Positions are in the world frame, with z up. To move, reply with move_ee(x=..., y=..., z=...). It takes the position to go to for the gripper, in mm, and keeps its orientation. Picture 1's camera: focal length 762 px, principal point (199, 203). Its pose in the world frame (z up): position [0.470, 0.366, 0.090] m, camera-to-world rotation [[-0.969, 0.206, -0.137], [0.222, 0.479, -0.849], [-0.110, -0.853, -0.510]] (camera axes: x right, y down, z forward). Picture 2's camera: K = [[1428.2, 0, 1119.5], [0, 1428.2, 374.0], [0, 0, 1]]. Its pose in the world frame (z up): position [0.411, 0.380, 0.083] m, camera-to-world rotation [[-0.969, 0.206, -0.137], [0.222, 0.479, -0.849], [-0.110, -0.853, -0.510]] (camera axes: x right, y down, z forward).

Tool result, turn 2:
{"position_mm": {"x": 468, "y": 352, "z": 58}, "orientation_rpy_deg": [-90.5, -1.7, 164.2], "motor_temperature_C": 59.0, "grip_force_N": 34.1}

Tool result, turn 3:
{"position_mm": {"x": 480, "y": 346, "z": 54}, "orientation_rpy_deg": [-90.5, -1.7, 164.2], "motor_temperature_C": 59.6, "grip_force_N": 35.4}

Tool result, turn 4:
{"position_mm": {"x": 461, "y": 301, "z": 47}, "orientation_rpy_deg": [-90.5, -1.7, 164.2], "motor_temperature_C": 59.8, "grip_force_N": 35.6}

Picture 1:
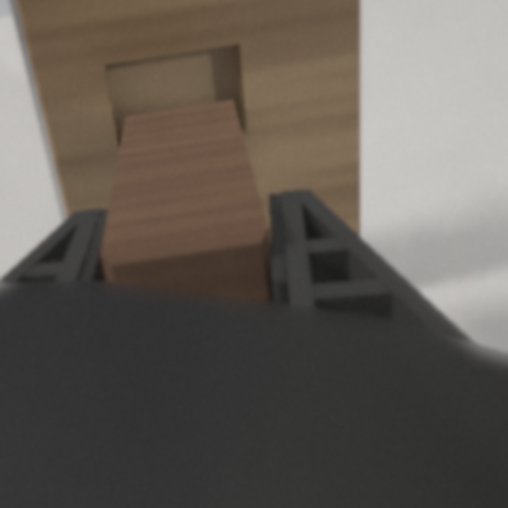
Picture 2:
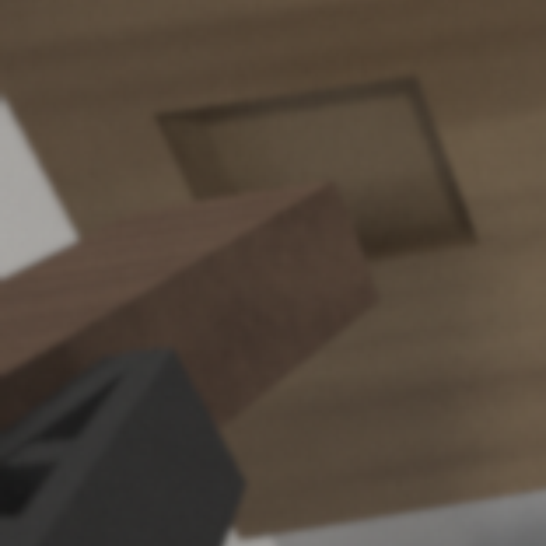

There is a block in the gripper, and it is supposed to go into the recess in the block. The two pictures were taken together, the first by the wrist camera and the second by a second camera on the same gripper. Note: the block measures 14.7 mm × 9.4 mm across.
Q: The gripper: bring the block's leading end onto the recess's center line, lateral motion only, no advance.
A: move_ee(x=460, y=301, z=48)
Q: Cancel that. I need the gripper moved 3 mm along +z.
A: move_ee(x=461, y=301, z=50)
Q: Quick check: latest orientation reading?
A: [-90.5, -1.7, 164.2]
